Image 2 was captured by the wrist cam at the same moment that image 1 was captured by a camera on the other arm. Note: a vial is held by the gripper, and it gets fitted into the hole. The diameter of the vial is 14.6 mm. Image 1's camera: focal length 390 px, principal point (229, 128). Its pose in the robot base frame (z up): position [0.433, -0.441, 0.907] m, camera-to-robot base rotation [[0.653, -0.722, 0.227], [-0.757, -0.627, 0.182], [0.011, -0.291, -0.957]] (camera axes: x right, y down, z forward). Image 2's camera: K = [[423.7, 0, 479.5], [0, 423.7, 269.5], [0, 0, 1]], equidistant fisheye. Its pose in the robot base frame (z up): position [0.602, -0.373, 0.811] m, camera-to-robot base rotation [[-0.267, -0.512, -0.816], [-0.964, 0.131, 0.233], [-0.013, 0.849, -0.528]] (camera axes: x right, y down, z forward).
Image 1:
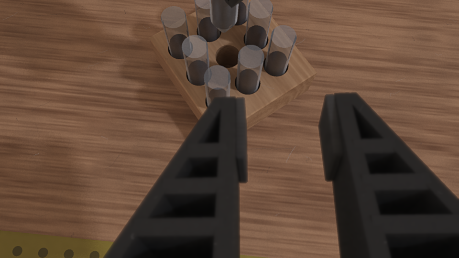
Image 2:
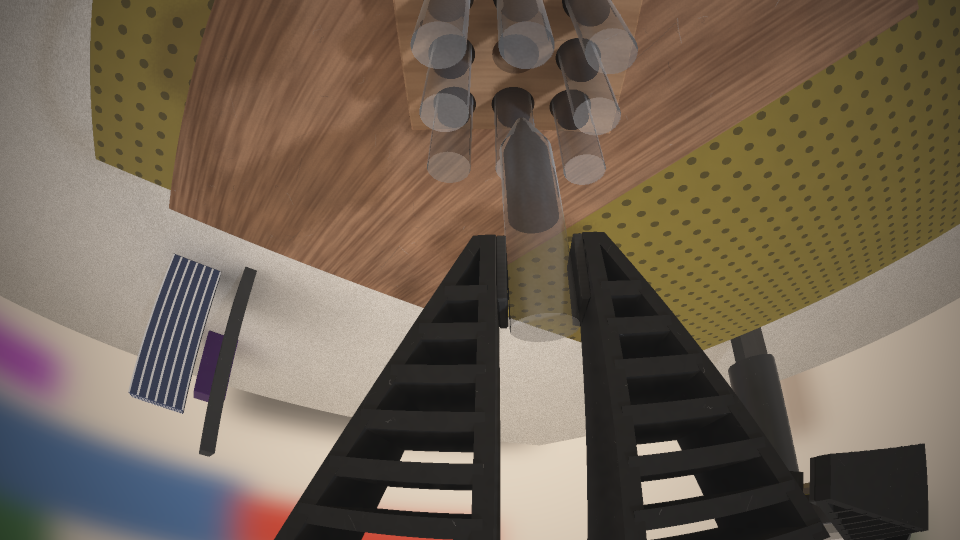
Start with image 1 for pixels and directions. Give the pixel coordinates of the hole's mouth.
(227, 56)
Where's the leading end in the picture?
(223, 29)
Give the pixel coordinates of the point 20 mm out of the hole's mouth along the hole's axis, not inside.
(228, 41)
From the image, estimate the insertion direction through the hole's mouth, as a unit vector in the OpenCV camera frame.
[-0.01, 0.29, 0.96]
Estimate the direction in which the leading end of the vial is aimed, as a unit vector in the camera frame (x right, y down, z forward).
[-0.03, 0.27, 0.96]
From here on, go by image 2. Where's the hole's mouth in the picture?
(515, 54)
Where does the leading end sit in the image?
(521, 122)
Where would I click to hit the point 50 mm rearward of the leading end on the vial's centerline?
(538, 261)
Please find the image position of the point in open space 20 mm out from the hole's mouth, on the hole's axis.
(518, 83)
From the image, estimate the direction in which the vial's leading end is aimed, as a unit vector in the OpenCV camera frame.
[-0.01, -0.85, 0.53]
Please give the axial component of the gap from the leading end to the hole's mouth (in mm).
36.5 mm
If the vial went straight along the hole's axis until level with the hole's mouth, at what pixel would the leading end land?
(515, 62)
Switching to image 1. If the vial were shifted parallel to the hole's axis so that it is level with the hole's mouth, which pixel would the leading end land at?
(223, 59)
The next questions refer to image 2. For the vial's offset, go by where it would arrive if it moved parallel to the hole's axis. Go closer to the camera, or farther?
Closer.
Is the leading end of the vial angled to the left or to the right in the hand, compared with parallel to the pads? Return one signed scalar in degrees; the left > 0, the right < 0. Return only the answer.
+2
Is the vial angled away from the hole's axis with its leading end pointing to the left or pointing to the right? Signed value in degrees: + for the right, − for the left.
-1
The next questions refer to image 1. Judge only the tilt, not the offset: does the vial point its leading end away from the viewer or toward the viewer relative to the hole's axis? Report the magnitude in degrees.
away, 1°
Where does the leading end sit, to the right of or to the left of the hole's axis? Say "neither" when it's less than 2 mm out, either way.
left
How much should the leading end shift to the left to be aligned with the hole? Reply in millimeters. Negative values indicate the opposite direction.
-2.7
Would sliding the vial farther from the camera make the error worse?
No
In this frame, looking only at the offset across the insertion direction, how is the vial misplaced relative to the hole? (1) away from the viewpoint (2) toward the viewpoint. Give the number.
2
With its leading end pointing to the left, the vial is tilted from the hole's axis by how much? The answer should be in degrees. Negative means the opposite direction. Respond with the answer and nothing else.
+1
